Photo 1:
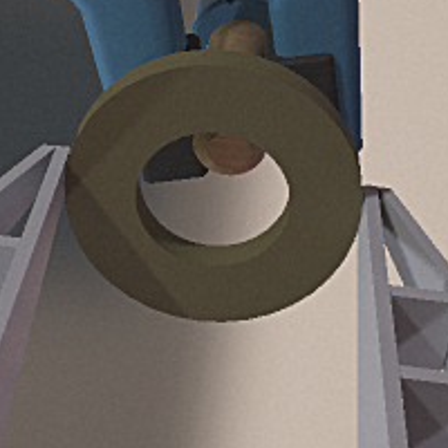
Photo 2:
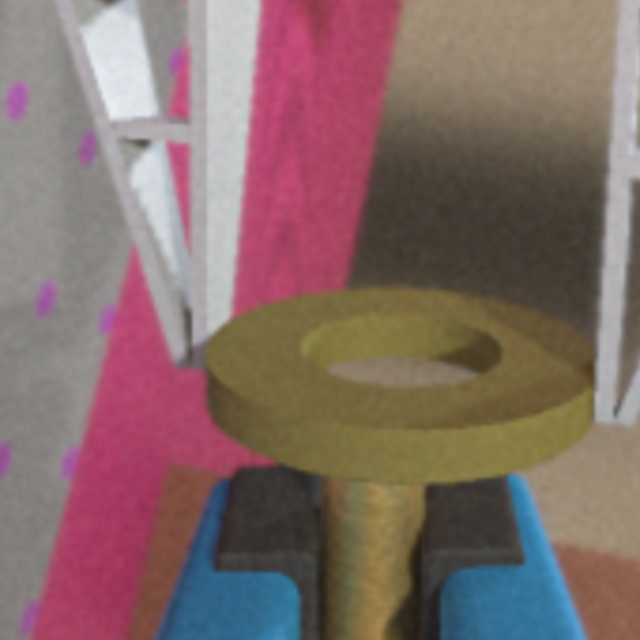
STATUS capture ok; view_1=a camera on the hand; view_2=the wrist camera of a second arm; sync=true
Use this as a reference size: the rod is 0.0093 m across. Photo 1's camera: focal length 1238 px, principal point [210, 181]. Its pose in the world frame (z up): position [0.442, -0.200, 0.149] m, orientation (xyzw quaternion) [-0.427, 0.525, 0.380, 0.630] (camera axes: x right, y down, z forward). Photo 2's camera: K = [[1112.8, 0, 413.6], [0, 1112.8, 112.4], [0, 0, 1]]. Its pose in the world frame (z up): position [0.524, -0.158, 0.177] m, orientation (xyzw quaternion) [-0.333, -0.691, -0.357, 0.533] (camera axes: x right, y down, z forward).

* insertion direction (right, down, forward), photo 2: [-0.03, 0.99, 0.14]
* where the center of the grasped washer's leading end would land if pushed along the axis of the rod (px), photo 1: [215, 181]
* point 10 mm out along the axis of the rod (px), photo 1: [225, 192]
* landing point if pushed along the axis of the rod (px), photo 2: [400, 396]
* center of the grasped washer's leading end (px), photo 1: [214, 182]
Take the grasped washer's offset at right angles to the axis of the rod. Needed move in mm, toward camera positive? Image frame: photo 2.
4.1 mm
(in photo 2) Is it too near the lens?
No
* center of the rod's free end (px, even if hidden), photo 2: [375, 414]
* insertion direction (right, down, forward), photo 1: [0.06, -0.50, 0.86]
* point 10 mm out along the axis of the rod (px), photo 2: [378, 307]
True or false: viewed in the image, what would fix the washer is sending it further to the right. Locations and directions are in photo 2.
False
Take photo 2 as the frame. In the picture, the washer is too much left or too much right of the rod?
Too much right
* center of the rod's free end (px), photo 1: [229, 150]
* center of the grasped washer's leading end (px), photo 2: [400, 394]
